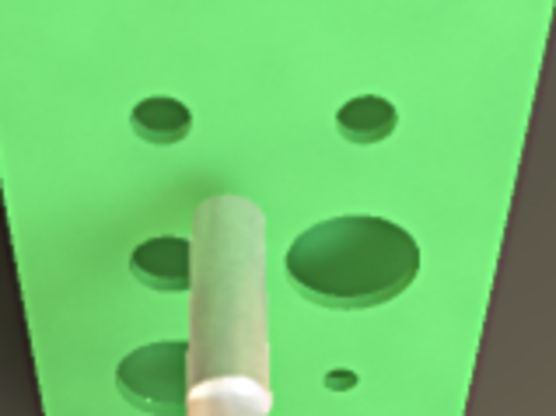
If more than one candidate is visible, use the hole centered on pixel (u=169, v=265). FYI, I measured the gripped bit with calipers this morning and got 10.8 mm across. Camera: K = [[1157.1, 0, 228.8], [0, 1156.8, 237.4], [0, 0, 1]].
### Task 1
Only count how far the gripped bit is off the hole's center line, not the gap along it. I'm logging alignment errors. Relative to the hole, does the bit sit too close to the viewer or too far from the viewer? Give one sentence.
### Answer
It sits too close to the viewer.
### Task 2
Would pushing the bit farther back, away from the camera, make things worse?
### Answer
No
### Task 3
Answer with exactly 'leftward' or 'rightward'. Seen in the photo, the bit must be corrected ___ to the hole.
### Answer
leftward
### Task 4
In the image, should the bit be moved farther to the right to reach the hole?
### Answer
No
